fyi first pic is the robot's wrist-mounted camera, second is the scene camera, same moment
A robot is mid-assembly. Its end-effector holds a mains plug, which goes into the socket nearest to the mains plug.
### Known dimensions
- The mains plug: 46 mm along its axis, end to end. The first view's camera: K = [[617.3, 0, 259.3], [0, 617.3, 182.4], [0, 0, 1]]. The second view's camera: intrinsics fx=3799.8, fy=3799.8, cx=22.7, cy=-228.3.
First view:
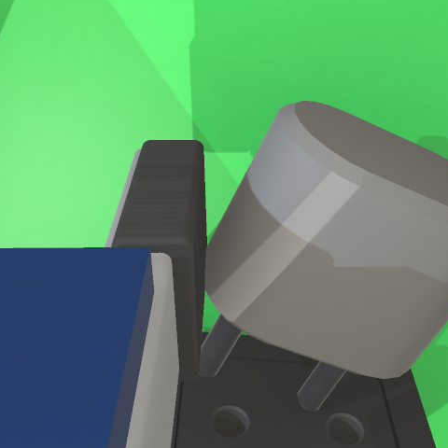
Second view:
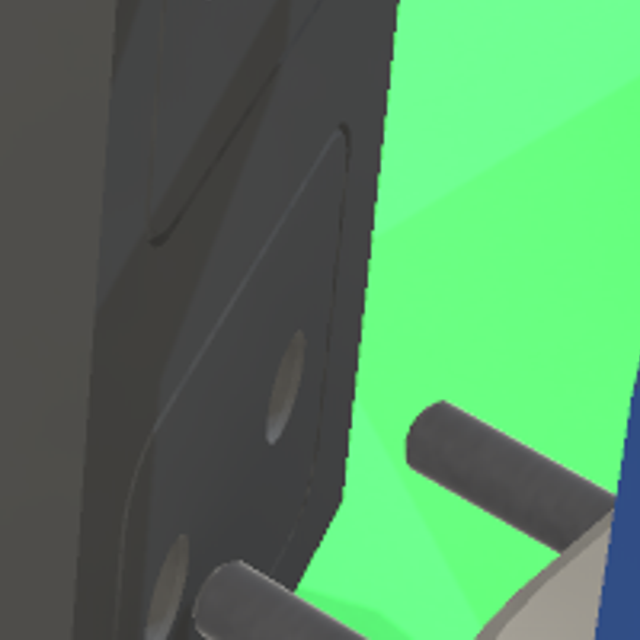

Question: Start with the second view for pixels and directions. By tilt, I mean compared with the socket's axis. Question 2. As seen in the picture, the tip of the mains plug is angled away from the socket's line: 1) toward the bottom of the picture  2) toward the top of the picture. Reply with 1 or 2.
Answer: 2
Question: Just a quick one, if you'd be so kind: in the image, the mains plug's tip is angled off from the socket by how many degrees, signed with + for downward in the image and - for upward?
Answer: -12.6°
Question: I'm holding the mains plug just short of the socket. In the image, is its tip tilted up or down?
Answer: Up
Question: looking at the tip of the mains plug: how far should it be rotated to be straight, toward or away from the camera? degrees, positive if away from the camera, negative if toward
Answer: -14.1°
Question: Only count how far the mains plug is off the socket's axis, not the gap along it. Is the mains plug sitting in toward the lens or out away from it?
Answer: out
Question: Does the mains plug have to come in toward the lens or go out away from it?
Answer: in
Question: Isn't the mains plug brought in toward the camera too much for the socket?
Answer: No
